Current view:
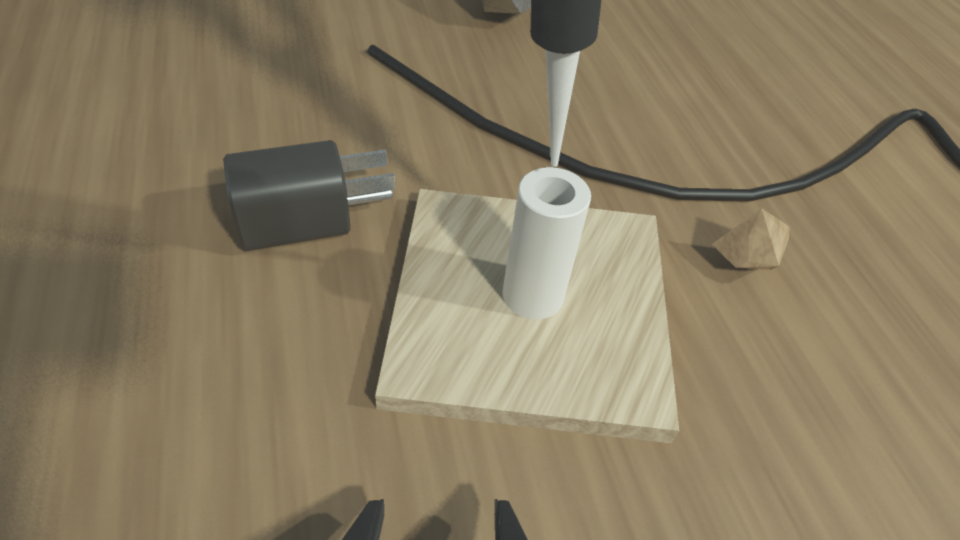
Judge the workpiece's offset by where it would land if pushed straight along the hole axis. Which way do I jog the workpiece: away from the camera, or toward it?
toward
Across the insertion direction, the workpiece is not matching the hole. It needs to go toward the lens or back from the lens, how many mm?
Toward the lens, 2 mm.
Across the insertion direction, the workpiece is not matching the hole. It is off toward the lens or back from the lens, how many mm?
Back from the lens, 2 mm.
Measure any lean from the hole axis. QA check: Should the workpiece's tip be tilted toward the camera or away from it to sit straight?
The tip should be tilted 4° toward the camera.
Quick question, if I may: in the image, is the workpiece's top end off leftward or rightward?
It is off 5° leftward.
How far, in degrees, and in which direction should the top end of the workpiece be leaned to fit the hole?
5° to the right
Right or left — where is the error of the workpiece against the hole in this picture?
Left
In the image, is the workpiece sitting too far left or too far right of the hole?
Left
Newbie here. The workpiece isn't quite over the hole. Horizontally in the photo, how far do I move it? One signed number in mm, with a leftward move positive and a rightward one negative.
-2 mm
